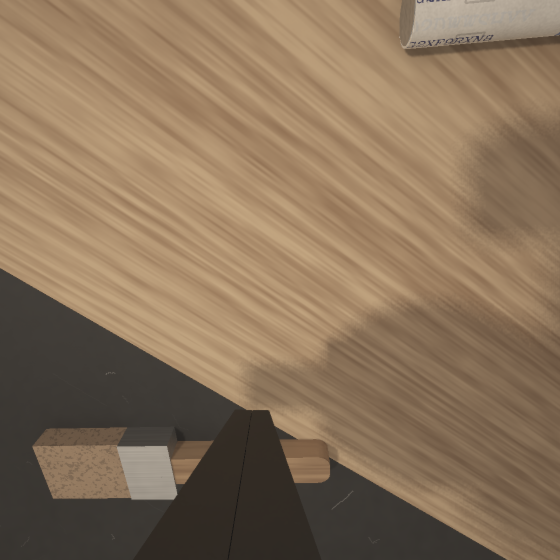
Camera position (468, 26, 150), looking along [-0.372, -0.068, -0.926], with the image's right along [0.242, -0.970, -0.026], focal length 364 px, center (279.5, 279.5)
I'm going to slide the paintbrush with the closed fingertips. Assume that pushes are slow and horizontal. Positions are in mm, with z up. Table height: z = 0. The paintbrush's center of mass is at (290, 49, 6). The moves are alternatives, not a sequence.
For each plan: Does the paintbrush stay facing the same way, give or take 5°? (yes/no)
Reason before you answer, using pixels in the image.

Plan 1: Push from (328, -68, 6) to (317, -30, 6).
Center of mass: (167, 462)
Path: (394, 455) to (319, 456)
Looking along the push, its line passes 3 mm right of the center of mass.
That leaves almost no lever to turn it.
Answer: yes

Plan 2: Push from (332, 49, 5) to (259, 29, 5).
Center of mass: (167, 462)
Path: (177, 402) to (194, 506)
Looking along the push, its line passes 11 mm left of the center of mass.
Pushing on the left turns it clockwise.
Answer: no

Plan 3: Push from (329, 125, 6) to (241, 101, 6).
Center of mass: (167, 462)
Path: (24, 374) to (67, 503)
Looking along the push, its line passes 64 mm right of the center of mass.
Pushing on the right turns it counterclockwise.
Answer: no

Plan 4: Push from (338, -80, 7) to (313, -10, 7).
Center of mass: (167, 462)
Path: (425, 449) to (282, 456)
Looking along the push, its line passes 1 mm right of the center of mass.
That leaves almost no lever to turn it.
Answer: yes

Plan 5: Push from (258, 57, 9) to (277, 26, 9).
Center of mass: (167, 462)
Path: (143, 504) to (202, 492)
Looking along the push, its line passes 23 mm right of the center of mass.
The fingertip meets that side 75° from head-on, so it slides along it, and the force ends up near the center of mass.
Answer: yes
